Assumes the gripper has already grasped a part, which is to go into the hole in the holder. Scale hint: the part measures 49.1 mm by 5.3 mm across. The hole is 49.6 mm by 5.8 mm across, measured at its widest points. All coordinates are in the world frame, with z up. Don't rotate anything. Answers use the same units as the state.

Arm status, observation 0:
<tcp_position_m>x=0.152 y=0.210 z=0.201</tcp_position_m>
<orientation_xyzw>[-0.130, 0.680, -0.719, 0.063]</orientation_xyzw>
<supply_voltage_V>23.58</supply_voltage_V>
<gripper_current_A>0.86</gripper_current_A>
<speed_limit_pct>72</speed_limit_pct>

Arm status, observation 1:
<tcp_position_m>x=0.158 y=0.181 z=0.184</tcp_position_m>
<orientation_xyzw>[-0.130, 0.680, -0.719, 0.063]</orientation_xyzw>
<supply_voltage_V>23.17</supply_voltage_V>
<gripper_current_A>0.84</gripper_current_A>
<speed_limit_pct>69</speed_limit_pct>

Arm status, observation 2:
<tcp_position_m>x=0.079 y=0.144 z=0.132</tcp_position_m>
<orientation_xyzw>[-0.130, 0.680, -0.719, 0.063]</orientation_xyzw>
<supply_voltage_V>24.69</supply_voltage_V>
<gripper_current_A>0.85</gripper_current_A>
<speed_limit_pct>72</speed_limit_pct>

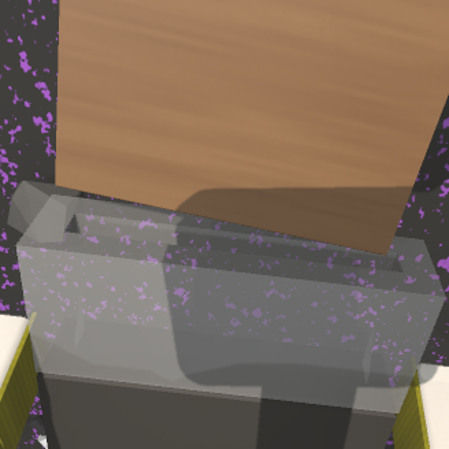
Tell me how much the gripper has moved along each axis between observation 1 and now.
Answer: x=-0.079 y=-0.037 z=-0.052
